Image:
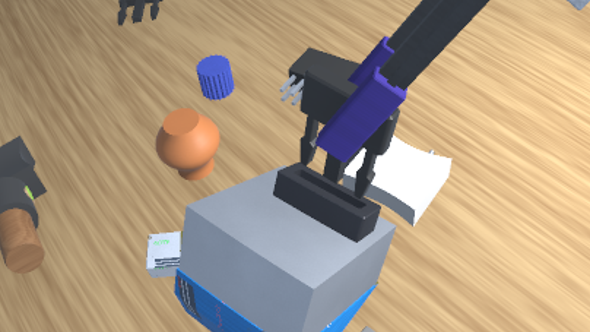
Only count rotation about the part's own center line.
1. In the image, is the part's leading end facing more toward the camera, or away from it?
Away
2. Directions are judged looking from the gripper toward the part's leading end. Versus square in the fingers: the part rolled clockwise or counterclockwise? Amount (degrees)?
22° clockwise
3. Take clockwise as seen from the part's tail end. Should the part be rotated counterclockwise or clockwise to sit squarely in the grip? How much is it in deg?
22° counterclockwise
